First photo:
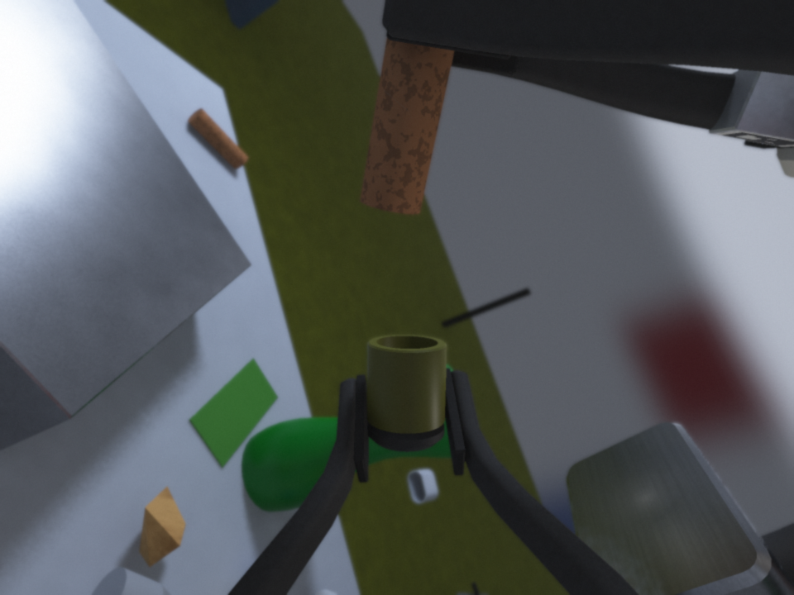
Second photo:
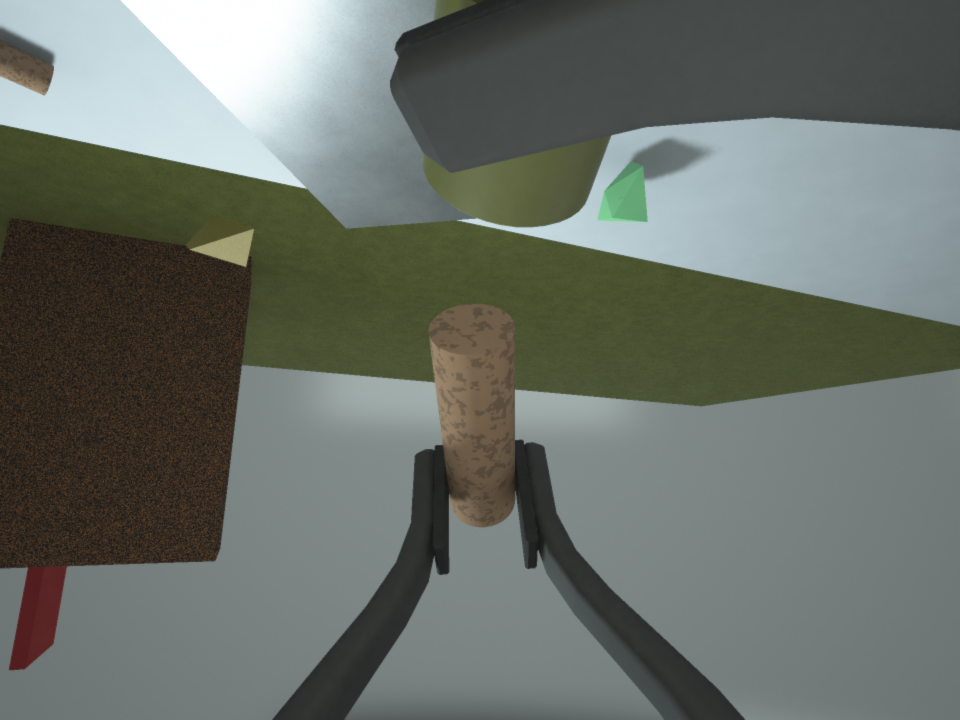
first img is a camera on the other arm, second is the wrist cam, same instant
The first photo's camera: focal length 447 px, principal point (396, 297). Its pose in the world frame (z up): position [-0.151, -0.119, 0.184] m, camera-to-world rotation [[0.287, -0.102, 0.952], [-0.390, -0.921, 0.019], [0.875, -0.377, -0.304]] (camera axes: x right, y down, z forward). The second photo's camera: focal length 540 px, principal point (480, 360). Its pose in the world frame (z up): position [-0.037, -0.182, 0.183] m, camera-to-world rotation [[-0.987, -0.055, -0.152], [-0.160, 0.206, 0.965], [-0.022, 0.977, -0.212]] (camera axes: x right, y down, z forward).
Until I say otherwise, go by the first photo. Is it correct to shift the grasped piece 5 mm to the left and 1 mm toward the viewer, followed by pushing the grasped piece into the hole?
Not yet. That move goes the wrong way. Tilt the grasped piece's rear end 10° to the left and 14° away from the viewer, pivoting on its leading end. Move the grasped piece 5 mm to the right and 1 mm toward the viewer. Then push it straight in.
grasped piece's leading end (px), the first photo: (390, 206)
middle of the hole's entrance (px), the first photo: (407, 341)
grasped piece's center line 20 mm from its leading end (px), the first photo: (407, 115)
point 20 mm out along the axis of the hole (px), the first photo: (408, 258)
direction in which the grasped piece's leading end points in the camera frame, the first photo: [-0.19, 0.92, 0.35]
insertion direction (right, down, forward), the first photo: [-0.02, 0.99, 0.11]
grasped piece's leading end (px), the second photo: (471, 327)
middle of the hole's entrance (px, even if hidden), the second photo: (506, 174)
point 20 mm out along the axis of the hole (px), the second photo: (479, 296)
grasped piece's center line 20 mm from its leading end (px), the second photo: (477, 413)
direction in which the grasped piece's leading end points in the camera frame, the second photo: [-0.04, -0.77, -0.63]
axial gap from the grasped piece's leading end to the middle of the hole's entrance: 32 mm
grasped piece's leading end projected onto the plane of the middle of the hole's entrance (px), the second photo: (510, 152)
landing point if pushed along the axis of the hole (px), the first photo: (388, 341)
